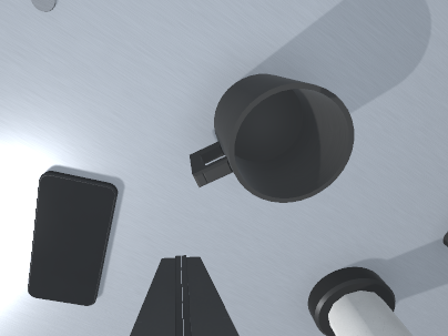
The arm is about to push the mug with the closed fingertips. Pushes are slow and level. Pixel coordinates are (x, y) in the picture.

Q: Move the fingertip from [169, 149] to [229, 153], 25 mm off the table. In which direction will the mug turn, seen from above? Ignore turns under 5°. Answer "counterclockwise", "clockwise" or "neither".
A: counterclockwise
